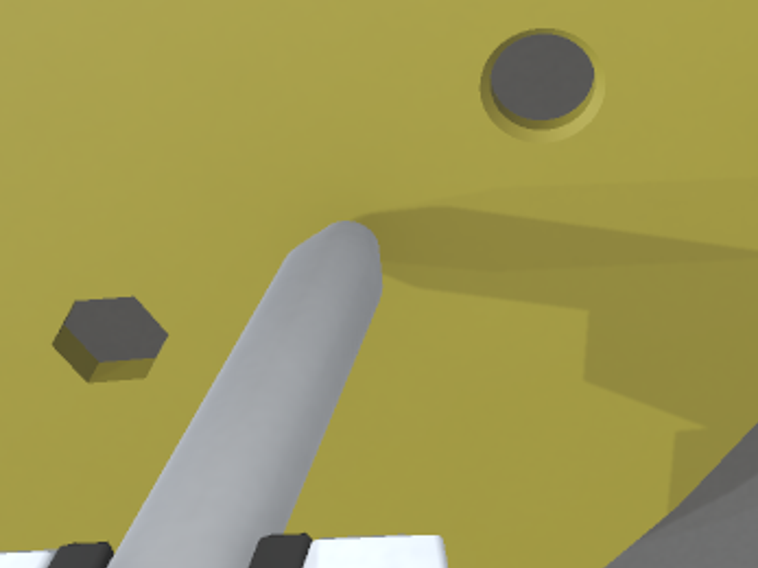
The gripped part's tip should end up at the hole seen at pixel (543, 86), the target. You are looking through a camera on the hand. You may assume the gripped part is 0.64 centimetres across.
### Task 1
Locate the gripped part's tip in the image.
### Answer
[348, 247]

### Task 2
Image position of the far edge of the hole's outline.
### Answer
[535, 134]

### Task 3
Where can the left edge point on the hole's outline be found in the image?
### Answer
[490, 80]

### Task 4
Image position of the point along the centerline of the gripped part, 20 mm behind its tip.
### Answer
[234, 479]

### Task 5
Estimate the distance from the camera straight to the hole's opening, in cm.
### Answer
7.7 cm

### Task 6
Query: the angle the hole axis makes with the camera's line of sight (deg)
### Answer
24°

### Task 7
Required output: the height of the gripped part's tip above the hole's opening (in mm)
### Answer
1.3 mm

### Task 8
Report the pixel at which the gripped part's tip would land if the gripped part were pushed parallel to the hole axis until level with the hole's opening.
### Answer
[351, 237]

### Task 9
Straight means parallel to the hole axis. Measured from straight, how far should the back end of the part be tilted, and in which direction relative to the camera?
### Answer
2°, toward the camera

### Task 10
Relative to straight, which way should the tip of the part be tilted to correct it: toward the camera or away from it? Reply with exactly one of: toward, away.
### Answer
away

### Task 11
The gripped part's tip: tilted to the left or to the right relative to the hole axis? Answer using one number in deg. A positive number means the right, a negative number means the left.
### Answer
7

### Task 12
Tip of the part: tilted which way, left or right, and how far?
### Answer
7° to the right

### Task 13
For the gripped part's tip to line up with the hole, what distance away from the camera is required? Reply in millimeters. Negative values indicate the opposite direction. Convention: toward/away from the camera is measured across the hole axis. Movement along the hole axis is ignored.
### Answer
-12.3

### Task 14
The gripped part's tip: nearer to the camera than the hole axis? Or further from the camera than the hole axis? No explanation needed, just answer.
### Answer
Further
